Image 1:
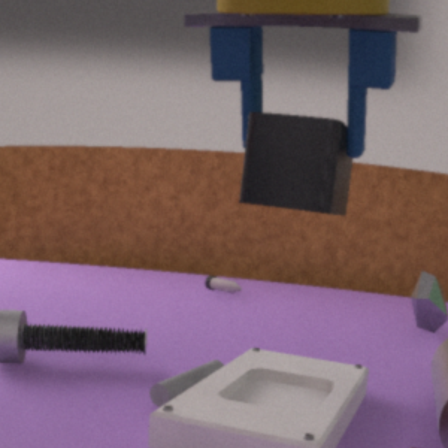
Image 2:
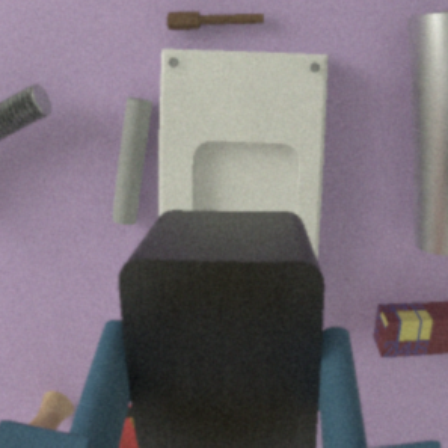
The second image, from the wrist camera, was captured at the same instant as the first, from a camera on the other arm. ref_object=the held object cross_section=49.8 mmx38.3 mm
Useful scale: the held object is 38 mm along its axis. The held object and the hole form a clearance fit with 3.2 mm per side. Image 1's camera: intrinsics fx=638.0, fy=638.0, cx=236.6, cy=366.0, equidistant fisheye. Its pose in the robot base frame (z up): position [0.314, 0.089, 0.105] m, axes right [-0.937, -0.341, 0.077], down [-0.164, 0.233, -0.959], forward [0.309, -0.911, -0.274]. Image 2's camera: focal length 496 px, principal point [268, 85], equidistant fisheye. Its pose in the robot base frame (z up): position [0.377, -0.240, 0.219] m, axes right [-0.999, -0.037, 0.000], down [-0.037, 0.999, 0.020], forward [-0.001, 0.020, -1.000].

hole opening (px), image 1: [280, 388]
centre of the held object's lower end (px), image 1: [295, 209]
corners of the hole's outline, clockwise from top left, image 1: [212, 396], [253, 366], [339, 381], [312, 415]
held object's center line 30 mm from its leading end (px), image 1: [303, 141]
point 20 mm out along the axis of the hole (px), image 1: [284, 346]
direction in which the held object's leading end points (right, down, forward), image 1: [-0.11, 0.96, 0.26]
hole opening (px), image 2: [244, 207]
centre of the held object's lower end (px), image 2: [230, 300]
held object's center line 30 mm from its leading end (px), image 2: [224, 356]
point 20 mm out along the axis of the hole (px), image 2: [242, 221]
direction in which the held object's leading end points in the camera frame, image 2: [-0.03, 0.01, 1.00]
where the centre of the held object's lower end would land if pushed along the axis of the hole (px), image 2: [244, 215]
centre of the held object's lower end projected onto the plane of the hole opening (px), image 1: [278, 390]
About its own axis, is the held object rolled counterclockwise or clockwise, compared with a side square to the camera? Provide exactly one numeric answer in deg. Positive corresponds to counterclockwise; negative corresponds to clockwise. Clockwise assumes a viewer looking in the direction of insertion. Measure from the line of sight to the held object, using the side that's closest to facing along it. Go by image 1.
-12.9
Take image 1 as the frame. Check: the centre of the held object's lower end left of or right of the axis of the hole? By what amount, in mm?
left, 0.7 mm
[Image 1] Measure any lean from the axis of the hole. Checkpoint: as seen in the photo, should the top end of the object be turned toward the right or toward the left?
left
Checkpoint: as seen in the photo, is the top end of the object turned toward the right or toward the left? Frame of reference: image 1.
right
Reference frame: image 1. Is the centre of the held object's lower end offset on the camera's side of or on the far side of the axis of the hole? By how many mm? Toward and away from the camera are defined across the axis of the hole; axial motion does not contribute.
camera's side, 3.4 mm
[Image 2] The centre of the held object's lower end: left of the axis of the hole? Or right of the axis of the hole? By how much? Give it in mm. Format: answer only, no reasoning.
right, 0.6 mm
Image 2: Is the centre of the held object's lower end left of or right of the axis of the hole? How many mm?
right, 0.6 mm
